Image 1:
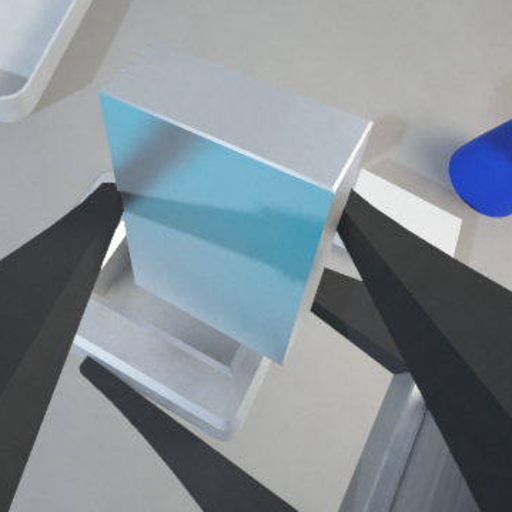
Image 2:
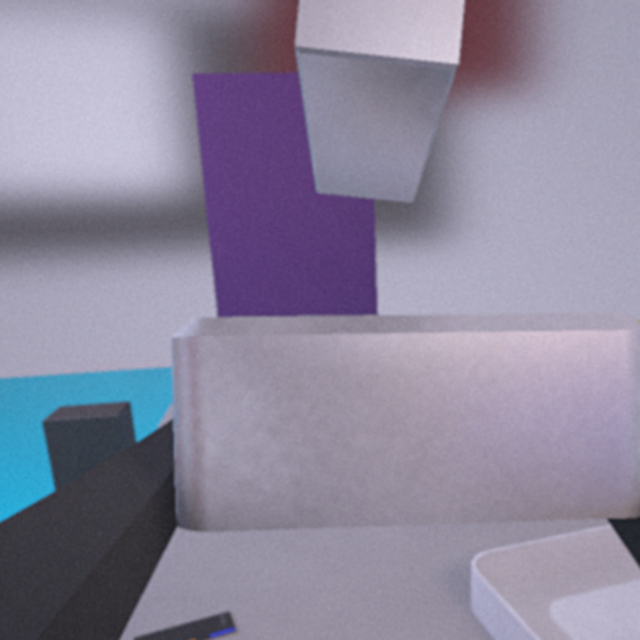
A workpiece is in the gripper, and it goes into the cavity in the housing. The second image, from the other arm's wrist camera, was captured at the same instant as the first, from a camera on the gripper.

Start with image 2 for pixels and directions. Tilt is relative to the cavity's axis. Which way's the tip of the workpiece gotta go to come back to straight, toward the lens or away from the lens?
Away
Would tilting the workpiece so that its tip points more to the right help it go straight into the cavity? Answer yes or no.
yes
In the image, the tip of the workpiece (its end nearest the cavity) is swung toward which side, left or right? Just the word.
left
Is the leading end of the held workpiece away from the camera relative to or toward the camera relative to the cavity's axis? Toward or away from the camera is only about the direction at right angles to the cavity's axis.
toward
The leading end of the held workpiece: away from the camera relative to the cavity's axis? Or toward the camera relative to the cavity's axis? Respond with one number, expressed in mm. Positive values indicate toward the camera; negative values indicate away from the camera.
14.0
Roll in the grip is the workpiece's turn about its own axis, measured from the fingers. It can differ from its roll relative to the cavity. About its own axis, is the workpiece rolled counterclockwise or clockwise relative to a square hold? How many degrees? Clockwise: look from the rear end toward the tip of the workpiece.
clockwise, 30.1 deg
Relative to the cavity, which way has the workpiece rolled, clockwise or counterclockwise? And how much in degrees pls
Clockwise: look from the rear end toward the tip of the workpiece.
clockwise, 2.1 deg
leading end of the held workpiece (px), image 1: (221, 297)
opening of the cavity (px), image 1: (175, 289)
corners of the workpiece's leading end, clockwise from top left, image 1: (171, 238), (310, 309), (281, 366), (135, 284)
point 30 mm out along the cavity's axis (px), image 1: (167, 233)
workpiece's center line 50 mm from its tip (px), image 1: (231, 117)
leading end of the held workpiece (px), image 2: (369, 146)
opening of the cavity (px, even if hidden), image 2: (386, 332)
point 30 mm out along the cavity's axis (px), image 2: (382, 103)
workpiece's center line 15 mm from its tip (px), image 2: (382, 11)
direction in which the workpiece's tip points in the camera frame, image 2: [-0.09, 1.00, -0.02]
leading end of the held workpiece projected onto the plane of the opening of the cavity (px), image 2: (372, 324)
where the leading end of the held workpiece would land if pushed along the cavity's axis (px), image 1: (219, 326)
